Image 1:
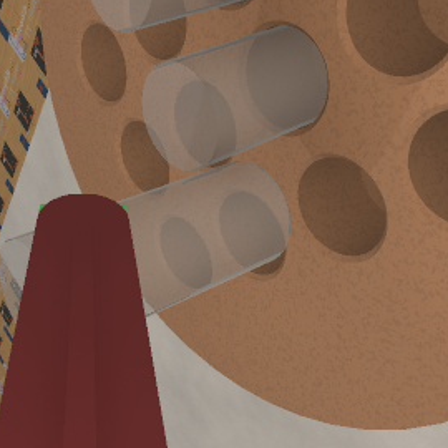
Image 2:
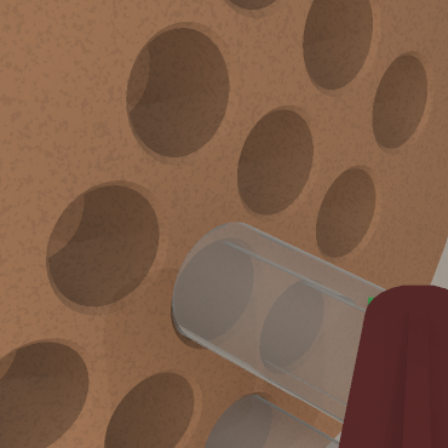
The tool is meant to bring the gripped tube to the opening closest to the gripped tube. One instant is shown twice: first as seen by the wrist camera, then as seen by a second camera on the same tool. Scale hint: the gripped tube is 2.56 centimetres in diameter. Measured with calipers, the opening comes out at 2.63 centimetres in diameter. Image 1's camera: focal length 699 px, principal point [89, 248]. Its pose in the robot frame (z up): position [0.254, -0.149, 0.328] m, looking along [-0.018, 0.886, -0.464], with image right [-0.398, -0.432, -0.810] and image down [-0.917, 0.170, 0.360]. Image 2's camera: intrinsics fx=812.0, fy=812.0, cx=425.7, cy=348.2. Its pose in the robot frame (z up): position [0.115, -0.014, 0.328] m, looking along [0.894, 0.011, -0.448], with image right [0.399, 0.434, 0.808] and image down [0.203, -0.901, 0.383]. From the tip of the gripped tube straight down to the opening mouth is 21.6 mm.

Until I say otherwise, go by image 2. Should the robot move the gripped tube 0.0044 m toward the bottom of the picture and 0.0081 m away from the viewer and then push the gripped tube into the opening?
Not yet. That move goes the wrong way. Tilt the gripped tube's rear end 3° toward the viewer, pivoting on its tip. Shift the gripped tube 0.0044 m toward the bottom of the picture and 0.0081 m toward the viewer. Then push it straight in.
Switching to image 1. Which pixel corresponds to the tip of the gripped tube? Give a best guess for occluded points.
[252, 211]
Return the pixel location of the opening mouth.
[335, 209]
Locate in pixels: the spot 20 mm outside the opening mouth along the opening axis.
[281, 237]
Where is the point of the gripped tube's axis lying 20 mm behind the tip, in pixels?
[189, 236]
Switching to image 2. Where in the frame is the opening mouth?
[111, 249]
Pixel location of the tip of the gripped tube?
[218, 279]
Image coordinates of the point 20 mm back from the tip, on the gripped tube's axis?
[292, 318]
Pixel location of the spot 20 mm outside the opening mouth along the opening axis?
[176, 283]
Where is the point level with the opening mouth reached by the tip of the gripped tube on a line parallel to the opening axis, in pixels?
[148, 245]
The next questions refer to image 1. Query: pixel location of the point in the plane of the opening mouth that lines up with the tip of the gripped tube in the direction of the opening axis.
[311, 182]
